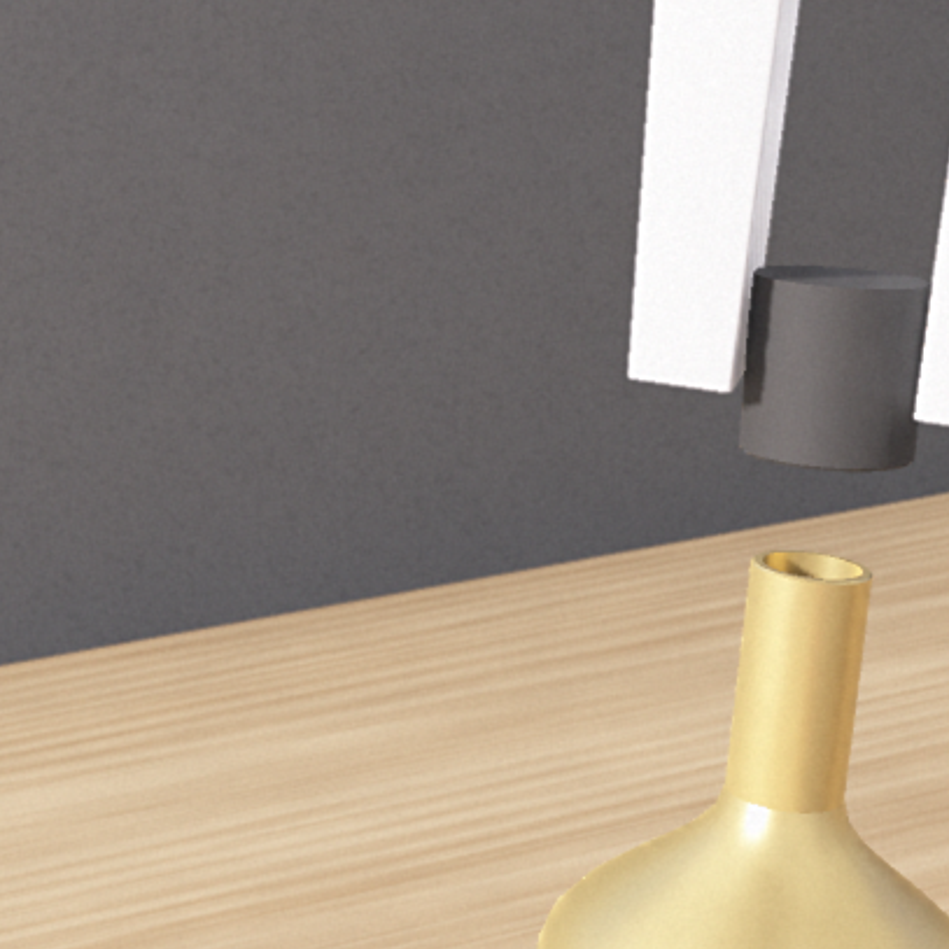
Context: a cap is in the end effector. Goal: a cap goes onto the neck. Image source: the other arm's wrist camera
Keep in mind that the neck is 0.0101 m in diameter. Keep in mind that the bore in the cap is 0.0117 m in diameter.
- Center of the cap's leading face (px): x=826, y=453
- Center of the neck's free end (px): x=812, y=565
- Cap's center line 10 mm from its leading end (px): x=836, y=331
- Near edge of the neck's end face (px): x=810, y=580
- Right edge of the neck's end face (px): x=873, y=573
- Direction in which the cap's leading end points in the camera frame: [-0.06, 0.99, 0.14]
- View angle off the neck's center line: 76°
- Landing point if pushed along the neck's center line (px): x=812, y=572
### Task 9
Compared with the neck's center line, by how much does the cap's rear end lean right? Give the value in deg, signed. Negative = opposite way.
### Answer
-2
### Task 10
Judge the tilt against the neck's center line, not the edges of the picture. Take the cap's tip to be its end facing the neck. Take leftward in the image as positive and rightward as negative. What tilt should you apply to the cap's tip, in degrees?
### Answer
2°
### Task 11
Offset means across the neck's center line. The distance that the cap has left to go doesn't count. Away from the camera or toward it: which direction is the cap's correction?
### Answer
Away from the camera.
